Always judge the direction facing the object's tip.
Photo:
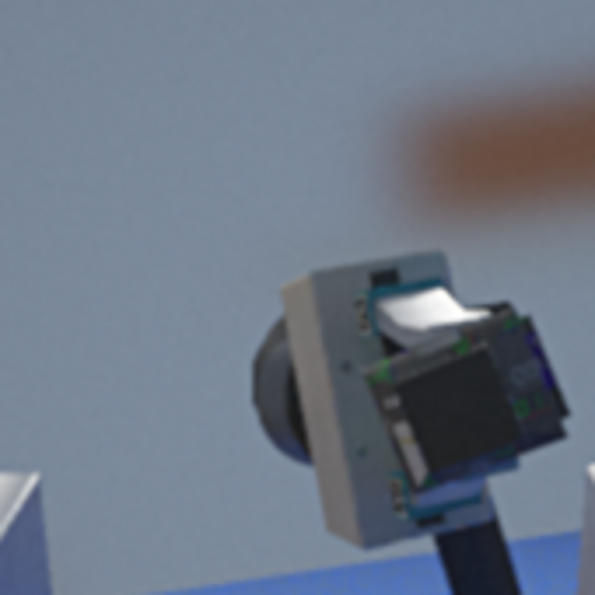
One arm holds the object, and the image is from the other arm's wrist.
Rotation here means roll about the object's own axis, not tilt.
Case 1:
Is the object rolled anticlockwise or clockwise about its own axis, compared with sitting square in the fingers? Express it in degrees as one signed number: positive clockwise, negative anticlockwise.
-12
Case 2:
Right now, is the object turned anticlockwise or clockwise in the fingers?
anticlockwise
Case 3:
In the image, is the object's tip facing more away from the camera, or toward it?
toward
